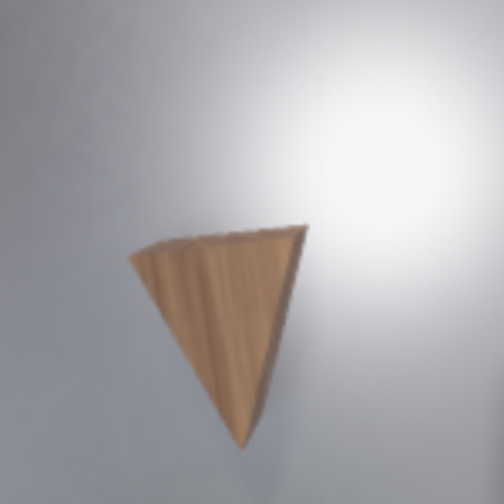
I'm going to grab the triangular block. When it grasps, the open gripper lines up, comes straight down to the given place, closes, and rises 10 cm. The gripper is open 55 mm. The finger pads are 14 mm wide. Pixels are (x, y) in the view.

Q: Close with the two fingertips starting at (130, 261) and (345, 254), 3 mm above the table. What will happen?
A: It's held firmly, and lifts cleanly.
